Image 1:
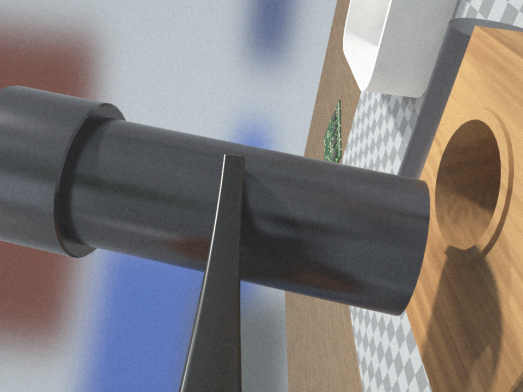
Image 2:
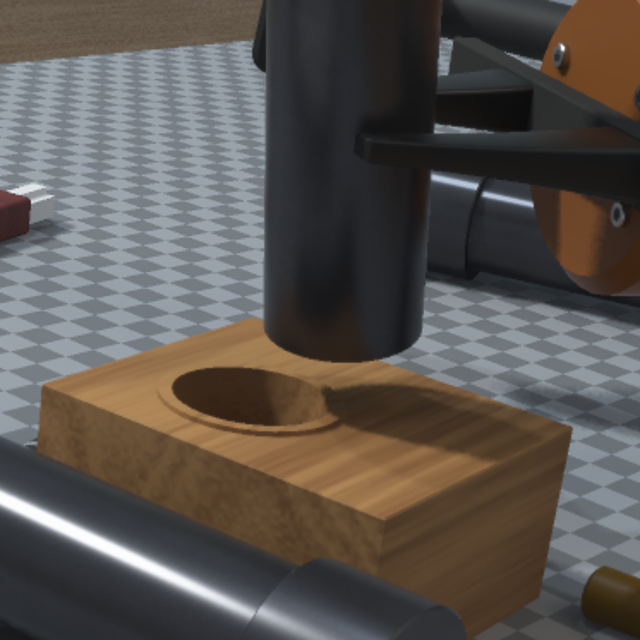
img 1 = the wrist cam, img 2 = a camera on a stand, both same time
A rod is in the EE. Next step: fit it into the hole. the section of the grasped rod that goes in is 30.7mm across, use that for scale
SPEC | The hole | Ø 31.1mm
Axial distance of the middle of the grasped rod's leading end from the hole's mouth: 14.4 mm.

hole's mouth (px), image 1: [463, 185]
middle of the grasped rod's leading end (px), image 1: [407, 247]
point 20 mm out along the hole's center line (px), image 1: [381, 176]
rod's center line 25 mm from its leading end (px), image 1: [297, 223]
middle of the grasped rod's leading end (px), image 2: [342, 325]
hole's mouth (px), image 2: [251, 395]
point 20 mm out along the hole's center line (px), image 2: [264, 297]
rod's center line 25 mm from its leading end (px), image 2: [346, 205]
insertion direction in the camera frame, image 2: [-0.11, 0.91, 0.40]
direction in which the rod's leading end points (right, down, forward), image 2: [0.01, 0.84, 0.54]
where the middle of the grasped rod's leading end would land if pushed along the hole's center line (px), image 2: [332, 394]
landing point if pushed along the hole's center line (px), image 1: [469, 253]
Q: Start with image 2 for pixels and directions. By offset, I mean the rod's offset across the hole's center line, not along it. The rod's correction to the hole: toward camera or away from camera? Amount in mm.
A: Toward camera, 6 mm.
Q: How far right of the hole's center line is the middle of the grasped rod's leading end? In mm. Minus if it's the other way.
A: +15
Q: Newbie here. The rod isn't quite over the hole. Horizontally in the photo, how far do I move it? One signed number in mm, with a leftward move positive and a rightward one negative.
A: +15 mm
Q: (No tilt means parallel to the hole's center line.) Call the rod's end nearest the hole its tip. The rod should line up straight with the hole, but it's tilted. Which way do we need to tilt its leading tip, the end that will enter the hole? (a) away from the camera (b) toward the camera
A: b
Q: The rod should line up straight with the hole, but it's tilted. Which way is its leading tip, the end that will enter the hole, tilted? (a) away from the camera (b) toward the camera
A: a
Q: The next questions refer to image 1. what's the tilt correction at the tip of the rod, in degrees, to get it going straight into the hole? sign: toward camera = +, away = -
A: -9.4°
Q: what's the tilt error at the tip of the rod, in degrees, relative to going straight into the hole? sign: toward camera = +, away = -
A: +9.4°
